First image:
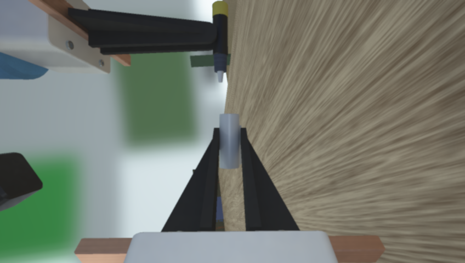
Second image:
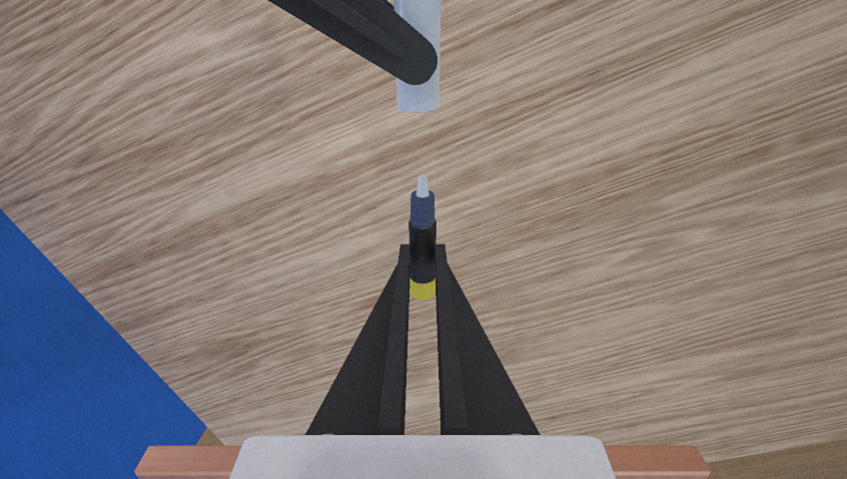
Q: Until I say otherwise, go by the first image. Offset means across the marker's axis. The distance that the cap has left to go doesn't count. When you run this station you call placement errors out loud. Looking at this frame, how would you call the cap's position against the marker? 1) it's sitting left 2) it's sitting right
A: 2
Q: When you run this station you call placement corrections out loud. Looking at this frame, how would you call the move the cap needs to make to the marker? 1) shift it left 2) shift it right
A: 1
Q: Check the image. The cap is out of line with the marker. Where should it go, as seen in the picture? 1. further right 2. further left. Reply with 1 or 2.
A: 2
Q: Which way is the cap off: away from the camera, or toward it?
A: toward
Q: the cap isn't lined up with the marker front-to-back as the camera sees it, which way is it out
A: forward, toward the camera
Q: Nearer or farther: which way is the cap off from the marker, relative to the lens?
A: Nearer
